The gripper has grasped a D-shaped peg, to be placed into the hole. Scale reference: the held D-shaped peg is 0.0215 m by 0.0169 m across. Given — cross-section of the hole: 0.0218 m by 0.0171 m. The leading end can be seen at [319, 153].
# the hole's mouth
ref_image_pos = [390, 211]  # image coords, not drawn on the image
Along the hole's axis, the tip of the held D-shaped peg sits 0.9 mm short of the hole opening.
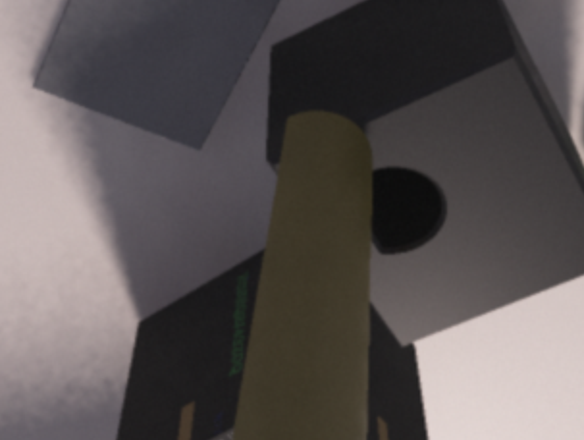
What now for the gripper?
Swing the D-shaped peg's back end 4.6° to the right and 2.7° further from the camera, pivoting on its leading end. Turn it 28.7° anticlockwise, as seen from its back end. Shift the D-shaped peg 13.6 mm to the right and 17.1 mm further from the camera. Then slide it straight in.

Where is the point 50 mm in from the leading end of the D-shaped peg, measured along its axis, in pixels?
[298, 337]

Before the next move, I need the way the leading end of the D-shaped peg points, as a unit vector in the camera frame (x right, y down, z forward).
[0.07, -0.46, 0.89]

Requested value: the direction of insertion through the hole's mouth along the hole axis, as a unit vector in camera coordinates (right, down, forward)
[-0.02, -0.49, 0.87]

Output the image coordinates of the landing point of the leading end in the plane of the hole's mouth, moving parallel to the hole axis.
[318, 151]

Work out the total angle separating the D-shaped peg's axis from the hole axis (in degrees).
5.4°
